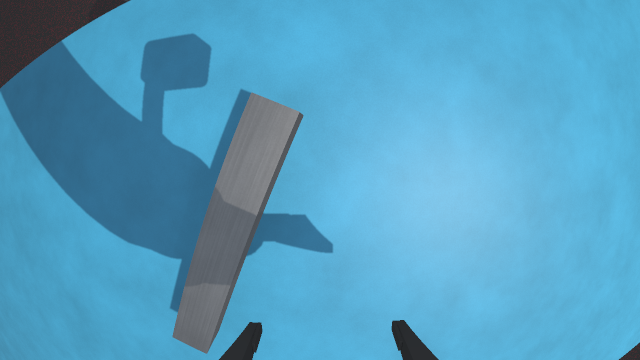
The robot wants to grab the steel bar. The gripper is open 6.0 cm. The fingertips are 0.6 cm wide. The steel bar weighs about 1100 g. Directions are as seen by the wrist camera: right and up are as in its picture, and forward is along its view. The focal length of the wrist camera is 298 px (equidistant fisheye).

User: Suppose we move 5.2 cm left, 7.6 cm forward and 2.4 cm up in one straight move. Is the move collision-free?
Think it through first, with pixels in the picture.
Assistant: Path of the gripper's tip: (326, 327) to (250, 242)
Height above the table: 6.8 cm to -1.0 cm
After 4.8 cm, a finger hits the steel bar at (227, 272).
Answer: No.
